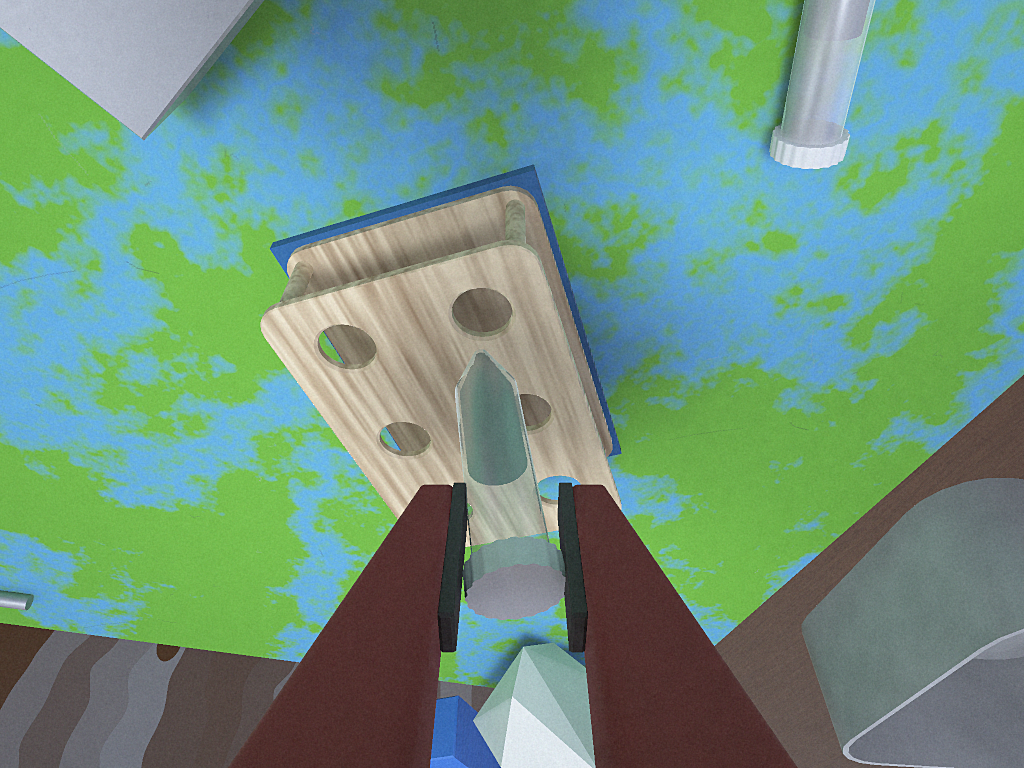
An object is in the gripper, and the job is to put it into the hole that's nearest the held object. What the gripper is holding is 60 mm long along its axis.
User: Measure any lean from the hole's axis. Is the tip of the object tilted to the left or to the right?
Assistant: The tip is tilted to the left.

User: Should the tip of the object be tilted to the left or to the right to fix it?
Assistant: The tip should be tilted to the right.
